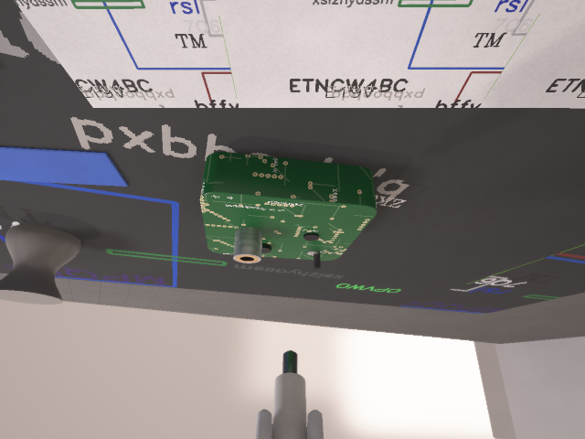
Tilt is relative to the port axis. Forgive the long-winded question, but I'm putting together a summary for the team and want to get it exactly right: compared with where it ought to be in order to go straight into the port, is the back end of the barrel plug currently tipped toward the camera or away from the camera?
Toward
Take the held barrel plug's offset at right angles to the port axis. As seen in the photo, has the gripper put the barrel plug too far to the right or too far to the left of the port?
It has put it too far to the right.
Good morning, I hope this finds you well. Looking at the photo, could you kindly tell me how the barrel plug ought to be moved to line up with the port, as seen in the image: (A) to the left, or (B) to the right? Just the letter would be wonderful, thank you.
A
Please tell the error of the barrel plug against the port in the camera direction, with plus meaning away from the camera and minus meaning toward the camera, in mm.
-2.8 mm
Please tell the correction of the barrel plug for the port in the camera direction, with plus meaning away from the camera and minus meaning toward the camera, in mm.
+2.8 mm
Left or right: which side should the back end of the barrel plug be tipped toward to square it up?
Right
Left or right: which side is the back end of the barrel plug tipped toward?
Left
